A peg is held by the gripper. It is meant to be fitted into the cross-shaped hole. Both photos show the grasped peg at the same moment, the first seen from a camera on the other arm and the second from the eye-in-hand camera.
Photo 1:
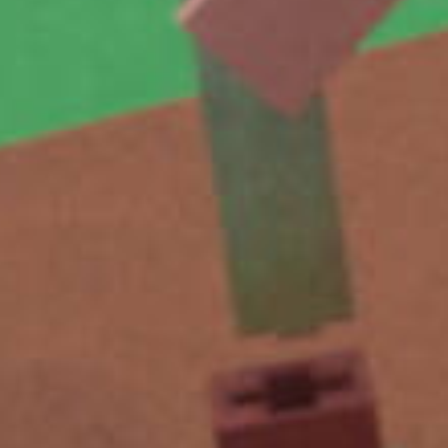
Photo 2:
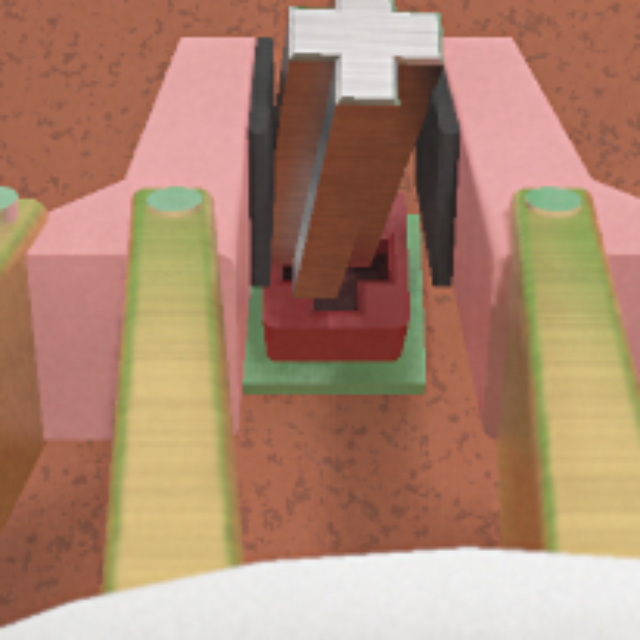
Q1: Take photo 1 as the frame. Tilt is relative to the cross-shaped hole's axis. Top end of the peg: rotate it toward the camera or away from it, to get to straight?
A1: Toward

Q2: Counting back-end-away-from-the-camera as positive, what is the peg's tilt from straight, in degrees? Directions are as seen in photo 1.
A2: 5 degrees

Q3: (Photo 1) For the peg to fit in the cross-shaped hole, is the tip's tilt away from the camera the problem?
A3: No

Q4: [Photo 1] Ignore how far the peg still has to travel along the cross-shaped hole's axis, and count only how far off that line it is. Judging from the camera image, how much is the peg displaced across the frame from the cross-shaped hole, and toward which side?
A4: 2.2 mm toward the right

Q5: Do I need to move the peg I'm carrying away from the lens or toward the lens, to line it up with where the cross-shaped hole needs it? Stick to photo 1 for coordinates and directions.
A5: I need to move it away from the lens.
